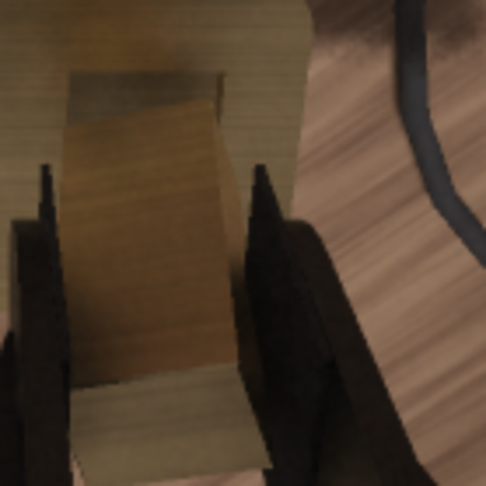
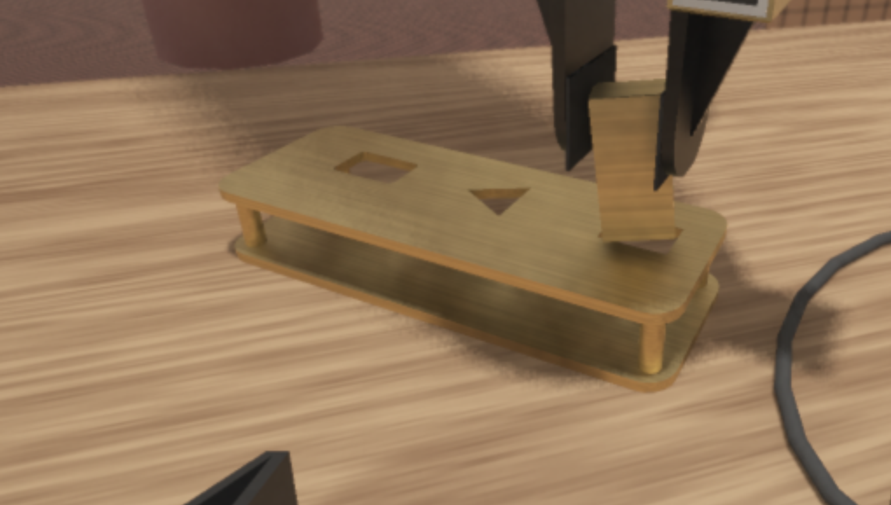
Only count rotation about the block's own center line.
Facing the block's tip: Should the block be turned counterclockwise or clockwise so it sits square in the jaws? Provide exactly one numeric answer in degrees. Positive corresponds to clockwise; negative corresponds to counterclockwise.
-19
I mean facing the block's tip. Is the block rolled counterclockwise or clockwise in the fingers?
clockwise
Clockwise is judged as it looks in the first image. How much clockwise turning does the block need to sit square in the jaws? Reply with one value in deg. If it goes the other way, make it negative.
19
